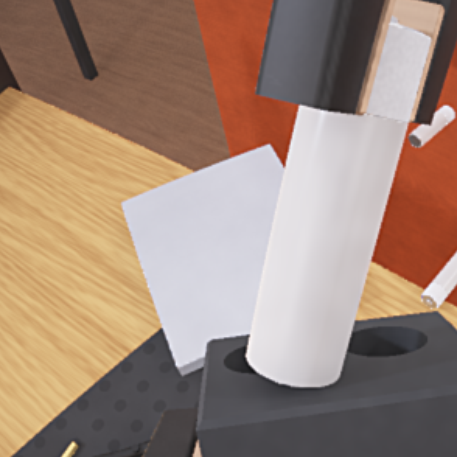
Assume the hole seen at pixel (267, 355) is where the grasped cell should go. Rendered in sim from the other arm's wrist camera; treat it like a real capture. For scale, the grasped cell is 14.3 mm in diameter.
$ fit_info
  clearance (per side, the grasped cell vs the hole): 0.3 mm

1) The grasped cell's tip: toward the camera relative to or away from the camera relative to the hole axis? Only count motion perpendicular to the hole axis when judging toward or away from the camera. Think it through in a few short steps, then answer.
Leading end at [293, 364], hole at [267, 355]
Gap along the axis ≈ 2.2 mm
Pushed straight in, it lands at [294, 378]
Its miss has a component of 25.7 px toward the camera
Scale that way ≈ 2.34 px/mm
Offset = 25.7 / 2.34 = 11.0 mm
So: Toward

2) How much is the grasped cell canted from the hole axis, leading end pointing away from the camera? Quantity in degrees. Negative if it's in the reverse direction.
7

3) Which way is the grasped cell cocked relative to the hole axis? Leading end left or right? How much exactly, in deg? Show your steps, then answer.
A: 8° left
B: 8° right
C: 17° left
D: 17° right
Leading end at [293, 364]
30 mm back along its center line: [340, 168]
If it were straight, that would be at [271, 161]
The difference has a component of 66.5 px right
At about 7.44 px/mm, that's 66.5 / 7.44 = 8.9 mm
Its back end leans asin(8.9 / 30) = 17° that way, so its leading end points left
So: C

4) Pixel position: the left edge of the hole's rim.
[223, 361]

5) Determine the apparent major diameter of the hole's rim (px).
88 px

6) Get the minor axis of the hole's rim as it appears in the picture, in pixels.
31 px

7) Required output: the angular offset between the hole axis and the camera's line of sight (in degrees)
69°

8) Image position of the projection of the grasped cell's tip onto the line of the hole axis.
[265, 343]

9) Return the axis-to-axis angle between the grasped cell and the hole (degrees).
19°
